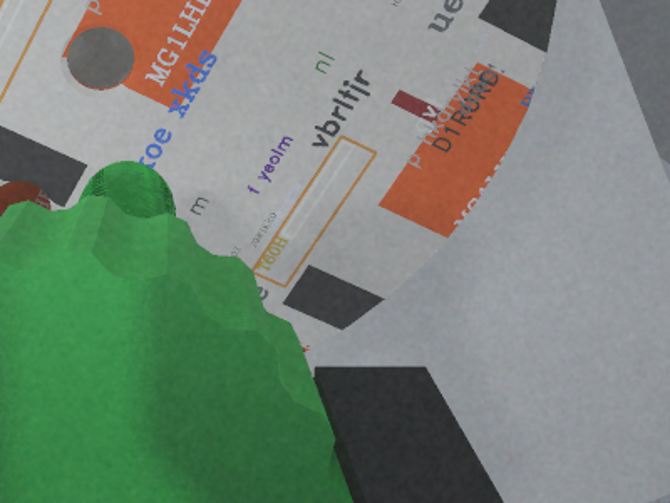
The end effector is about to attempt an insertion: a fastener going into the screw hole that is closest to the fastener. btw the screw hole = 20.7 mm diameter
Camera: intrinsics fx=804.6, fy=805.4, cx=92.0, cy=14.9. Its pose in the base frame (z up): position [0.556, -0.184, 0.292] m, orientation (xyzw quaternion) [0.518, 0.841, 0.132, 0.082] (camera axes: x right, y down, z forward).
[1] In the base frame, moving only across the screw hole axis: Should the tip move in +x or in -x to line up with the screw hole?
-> +x
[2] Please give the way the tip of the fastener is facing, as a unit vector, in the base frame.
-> [0.20, 0.21, -0.96]
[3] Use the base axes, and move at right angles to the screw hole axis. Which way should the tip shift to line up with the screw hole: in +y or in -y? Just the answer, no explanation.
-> -y
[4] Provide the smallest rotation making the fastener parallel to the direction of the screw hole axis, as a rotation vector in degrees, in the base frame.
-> [-12, 12, 0]
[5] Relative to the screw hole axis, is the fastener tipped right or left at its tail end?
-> left
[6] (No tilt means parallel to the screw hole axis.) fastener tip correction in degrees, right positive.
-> -5
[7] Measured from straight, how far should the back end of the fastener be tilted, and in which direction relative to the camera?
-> 16°, away from the camera
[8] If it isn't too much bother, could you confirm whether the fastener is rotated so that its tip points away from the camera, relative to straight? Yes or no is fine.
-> Yes
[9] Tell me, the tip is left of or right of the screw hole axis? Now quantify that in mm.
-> right, 4.8 mm
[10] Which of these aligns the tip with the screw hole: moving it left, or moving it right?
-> left
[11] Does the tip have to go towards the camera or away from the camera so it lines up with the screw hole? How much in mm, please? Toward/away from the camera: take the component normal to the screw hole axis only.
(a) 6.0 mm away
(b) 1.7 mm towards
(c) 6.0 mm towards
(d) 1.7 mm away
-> b
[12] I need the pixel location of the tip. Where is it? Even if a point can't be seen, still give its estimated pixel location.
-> [127, 205]
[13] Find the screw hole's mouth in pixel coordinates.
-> [100, 60]
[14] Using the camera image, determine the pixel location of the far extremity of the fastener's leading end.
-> [129, 248]
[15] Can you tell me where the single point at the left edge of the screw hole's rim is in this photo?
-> [67, 62]
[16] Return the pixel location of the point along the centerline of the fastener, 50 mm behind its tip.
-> [109, 295]
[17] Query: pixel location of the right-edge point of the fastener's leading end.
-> [171, 204]
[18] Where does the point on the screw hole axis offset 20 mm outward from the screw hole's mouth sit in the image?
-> [101, 86]
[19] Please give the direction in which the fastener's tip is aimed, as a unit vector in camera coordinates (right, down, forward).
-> [0.10, -0.03, 0.99]
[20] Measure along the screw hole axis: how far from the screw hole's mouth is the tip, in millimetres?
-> 80.7 mm
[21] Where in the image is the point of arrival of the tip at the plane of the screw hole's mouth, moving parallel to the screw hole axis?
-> [117, 65]
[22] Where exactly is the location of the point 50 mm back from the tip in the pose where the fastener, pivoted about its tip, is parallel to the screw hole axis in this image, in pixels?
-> [141, 382]
